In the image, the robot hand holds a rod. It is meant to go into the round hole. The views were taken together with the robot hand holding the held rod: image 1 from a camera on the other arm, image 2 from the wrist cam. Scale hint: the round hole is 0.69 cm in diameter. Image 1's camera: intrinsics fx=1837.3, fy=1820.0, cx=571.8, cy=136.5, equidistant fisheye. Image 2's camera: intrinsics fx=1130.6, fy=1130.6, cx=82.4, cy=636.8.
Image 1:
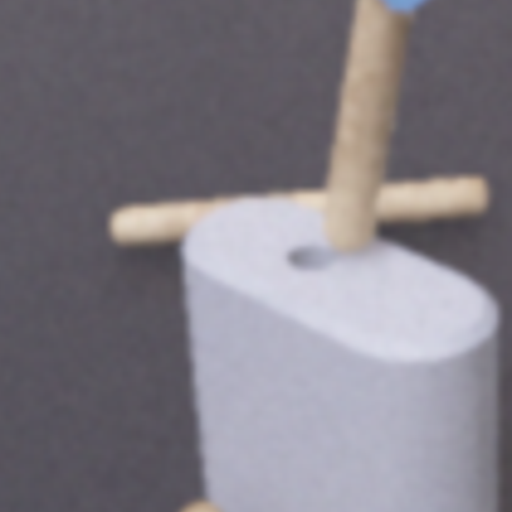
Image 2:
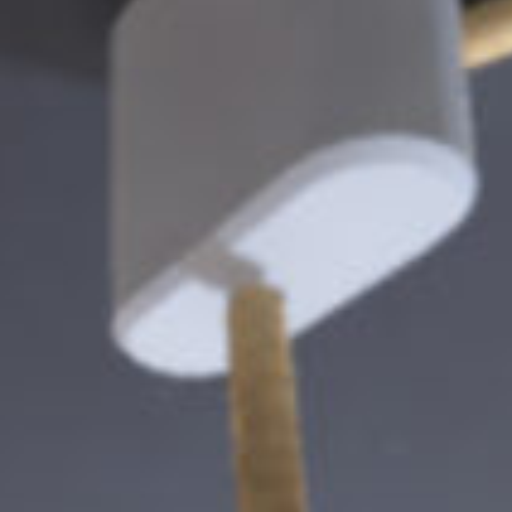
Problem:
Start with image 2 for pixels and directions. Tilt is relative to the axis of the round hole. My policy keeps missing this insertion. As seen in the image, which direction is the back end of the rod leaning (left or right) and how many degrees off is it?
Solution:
Right, 2 degrees

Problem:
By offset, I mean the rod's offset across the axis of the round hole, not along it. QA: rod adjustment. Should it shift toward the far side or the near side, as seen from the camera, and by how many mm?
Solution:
Far side, 4.2 mm

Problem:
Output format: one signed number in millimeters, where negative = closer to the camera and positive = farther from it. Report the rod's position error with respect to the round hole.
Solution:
-4.2

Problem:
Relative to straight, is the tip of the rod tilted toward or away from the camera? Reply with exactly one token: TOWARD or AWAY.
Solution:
AWAY

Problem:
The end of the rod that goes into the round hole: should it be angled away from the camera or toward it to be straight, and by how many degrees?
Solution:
Toward the camera, 10°

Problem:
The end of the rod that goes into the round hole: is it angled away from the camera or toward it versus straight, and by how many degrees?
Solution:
Away from the camera, 10°
